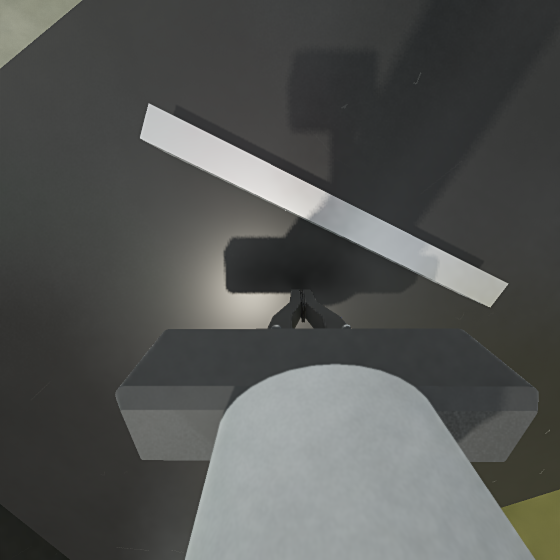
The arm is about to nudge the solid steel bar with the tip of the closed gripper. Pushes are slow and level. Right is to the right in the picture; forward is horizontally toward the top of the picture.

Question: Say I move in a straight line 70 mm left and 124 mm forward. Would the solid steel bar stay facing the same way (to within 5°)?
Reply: No

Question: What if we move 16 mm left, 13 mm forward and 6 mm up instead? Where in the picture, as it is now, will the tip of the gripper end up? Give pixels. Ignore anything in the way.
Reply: [279, 283]
